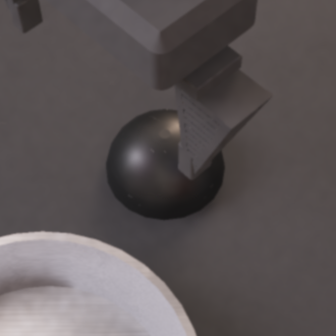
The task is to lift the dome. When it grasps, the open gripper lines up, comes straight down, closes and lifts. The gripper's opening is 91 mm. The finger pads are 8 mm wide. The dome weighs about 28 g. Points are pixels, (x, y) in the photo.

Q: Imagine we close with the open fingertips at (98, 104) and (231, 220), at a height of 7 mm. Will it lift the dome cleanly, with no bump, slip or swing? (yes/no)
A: yes
